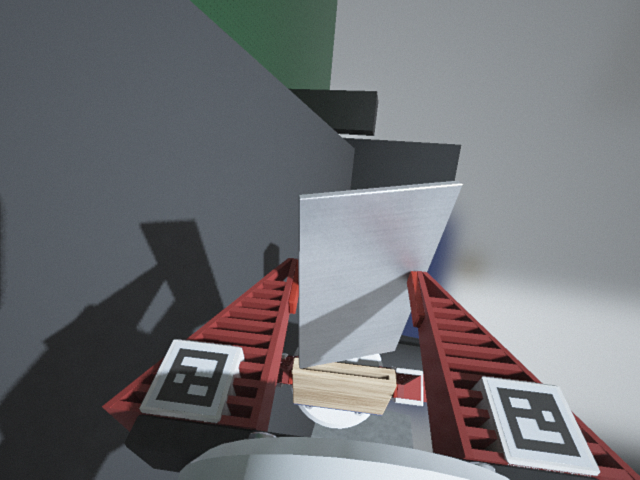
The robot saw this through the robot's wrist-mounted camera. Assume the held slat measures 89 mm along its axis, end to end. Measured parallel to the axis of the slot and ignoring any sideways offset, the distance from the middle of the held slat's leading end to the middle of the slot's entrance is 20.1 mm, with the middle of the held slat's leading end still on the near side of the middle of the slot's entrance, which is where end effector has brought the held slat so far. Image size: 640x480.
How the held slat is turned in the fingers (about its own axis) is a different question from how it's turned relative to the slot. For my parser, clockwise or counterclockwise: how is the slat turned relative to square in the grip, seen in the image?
counterclockwise
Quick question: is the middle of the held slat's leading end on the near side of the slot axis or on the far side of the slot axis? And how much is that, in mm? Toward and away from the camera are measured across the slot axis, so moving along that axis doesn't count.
Near side, 2.9 mm
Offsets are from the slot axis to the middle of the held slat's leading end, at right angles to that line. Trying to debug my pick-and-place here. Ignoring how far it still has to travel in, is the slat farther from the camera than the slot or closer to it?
Closer
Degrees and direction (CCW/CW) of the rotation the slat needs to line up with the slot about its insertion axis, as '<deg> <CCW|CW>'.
18.5 CW
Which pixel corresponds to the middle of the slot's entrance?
[344, 371]
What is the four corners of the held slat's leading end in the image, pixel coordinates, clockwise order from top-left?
[298, 364], [392, 346], [394, 351], [299, 369]
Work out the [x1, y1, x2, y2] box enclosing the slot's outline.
[299, 364, 389, 380]
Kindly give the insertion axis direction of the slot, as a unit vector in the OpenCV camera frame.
[-0.03, 0.74, 0.67]
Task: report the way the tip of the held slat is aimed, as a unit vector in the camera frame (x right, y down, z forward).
[-0.03, 0.74, 0.67]
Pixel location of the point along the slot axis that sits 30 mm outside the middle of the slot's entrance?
[350, 340]
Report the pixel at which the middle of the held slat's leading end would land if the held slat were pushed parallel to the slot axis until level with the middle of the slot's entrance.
[343, 377]
